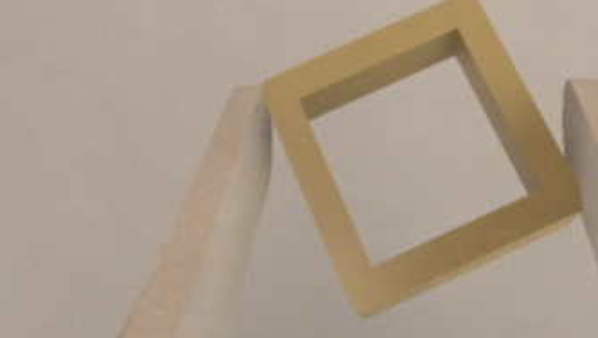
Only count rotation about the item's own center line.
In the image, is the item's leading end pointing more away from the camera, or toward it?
Away

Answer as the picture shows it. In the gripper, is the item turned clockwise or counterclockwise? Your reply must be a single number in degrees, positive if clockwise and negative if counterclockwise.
-24
